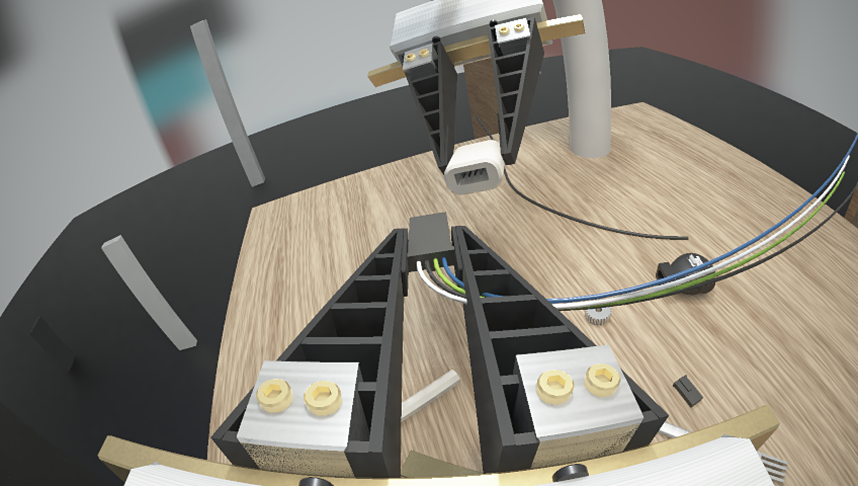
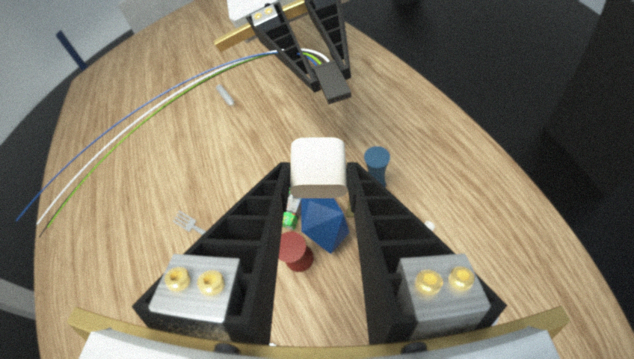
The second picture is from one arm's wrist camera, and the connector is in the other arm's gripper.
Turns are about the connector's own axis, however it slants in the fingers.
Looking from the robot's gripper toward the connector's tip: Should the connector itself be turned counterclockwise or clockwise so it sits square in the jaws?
clockwise

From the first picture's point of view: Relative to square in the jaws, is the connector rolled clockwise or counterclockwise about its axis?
counterclockwise
